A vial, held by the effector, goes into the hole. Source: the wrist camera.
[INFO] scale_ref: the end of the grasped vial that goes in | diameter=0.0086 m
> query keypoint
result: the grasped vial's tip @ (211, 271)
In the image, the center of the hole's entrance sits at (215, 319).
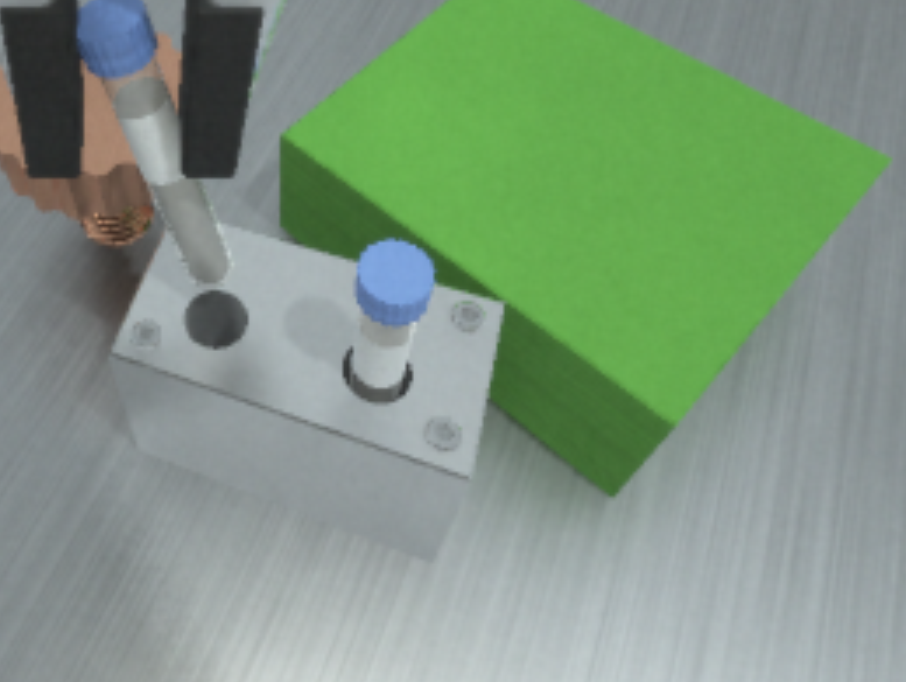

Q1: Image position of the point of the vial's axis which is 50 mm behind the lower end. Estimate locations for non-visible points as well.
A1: (128, 69)
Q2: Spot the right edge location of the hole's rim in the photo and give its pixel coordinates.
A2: (247, 315)
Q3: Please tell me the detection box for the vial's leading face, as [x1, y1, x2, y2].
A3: [190, 253, 232, 289]
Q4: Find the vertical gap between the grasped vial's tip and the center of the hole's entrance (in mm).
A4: 8 mm
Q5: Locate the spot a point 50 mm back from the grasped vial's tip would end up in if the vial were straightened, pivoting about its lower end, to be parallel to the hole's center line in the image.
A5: (190, 86)
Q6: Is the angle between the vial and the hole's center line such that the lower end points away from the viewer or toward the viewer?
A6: Toward
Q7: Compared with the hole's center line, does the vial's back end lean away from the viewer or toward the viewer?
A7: Away
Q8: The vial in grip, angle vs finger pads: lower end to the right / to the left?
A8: Right
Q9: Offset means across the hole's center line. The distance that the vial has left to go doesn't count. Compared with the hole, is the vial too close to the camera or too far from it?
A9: Too far
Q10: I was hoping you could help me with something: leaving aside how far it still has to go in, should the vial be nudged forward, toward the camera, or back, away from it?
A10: forward
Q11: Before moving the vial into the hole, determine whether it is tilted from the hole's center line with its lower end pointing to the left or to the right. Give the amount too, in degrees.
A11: Right, 10 degrees
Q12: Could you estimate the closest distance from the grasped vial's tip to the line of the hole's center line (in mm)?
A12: 6 mm
